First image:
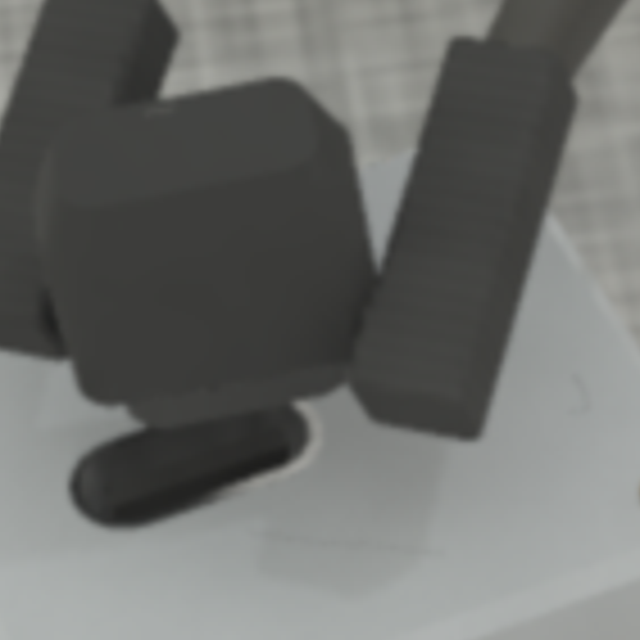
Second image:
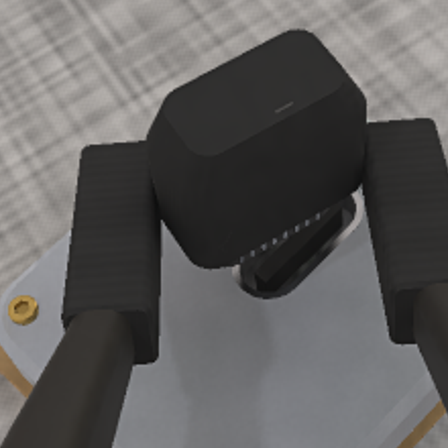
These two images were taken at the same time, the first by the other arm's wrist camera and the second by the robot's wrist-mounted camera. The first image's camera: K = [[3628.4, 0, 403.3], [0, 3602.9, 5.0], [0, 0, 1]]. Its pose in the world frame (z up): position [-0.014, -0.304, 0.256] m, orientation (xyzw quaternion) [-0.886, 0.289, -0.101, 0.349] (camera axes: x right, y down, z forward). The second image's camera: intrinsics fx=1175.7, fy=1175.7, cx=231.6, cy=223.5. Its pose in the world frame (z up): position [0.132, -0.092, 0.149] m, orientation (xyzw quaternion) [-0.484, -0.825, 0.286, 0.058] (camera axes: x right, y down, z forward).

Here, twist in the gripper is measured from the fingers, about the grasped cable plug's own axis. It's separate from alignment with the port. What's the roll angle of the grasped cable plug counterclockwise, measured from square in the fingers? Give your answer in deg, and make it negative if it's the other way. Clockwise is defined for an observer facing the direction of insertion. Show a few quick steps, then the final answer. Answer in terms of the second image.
Across its leading end, its midline runs from (201, 255) to (324, 186)
Square in the fingers, that would run from (191, 226) to (337, 214)
So it's rolled about 28° counterclockwise
So: 28
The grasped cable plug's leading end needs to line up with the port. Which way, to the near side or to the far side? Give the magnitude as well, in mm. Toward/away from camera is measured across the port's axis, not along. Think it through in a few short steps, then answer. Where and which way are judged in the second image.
The second image: leading end at (264, 220), port at (297, 236)
The first image: leading end at (239, 378), port at (196, 458)
Let g be the gap along the axis, d the offset away from the second image's camera, and s the offset to the right in the second image
s ≈ -4.1 mm
In the second image it looks 2.6 mm out along the axis: 0.47 g + 0.88 d + 0.02 s = 2.6
In the first image it looks 5.8 mm out along the axis: 0.66 g - 0.68 d + 0.32 s = 5.8
Solving: g = 9.0 mm, d = -1.7 mm
So: far side, 1.7 mm
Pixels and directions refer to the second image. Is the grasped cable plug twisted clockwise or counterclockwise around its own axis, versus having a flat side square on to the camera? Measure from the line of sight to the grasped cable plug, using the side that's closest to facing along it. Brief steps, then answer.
Across its leading end, its midline runs from (201, 255) to (324, 186)
Square to the camera, that would run from (191, 226) to (337, 214)
So it's rolled about 28° counterclockwise
So: counterclockwise
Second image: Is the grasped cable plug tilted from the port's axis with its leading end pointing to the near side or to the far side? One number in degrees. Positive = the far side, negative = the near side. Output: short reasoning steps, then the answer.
If it were straight, the grasped cable plug would be seen about 29° from end-on
It's seen about 31° from end-on
Its back end leans 31 - 29 = 2° to the far side, so its leading end points to the near side
So: -2
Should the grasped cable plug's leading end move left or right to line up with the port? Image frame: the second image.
right
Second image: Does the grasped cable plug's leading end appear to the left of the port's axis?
yes
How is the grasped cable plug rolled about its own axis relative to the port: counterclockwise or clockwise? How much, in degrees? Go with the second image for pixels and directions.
clockwise, 14 deg
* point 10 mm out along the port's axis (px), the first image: (183, 377)
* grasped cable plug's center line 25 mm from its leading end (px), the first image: (189, 164)
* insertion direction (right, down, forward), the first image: [0.06, 0.74, 0.67]
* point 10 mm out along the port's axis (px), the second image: (293, 200)
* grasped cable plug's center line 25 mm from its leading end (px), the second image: (254, 104)
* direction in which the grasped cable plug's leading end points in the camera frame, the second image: [0.06, 0.51, 0.86]
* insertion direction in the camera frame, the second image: [0.11, 0.47, 0.88]
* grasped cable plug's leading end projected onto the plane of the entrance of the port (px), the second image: (269, 252)
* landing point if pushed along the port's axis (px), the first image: (250, 452)
